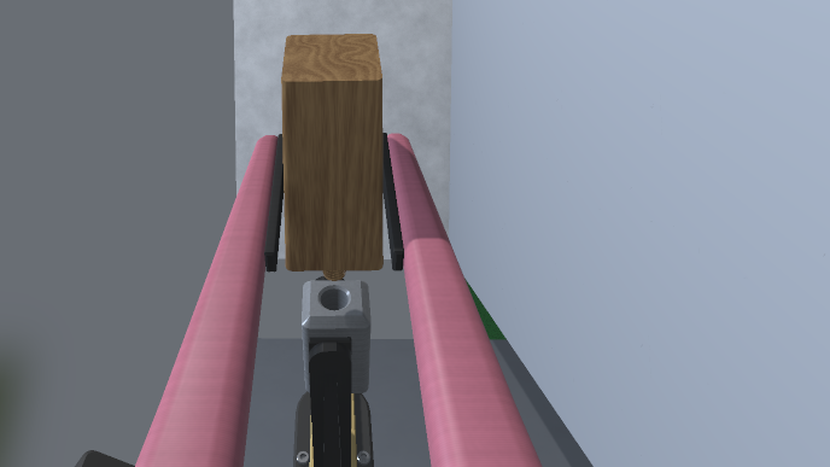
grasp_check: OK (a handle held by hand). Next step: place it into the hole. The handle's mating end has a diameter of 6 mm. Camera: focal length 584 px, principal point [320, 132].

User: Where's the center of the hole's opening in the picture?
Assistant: [334, 297]
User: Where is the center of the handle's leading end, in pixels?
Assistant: [334, 272]
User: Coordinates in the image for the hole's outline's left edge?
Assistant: [320, 297]
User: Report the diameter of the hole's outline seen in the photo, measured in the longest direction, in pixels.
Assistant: 28 px
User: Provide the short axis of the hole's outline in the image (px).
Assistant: 22 px
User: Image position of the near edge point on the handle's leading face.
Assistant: [334, 281]
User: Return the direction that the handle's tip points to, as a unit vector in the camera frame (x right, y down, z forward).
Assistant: [0.02, 0.81, 0.59]
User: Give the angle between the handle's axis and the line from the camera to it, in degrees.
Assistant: 40°
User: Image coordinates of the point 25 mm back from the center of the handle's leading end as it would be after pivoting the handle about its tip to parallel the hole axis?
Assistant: [333, 194]
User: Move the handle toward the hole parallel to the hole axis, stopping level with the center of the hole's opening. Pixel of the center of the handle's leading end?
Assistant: [334, 297]
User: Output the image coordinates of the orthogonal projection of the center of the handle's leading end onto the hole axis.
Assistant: [334, 272]
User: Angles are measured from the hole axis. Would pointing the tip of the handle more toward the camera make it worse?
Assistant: No
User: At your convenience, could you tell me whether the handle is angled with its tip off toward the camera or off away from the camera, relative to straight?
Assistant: Away
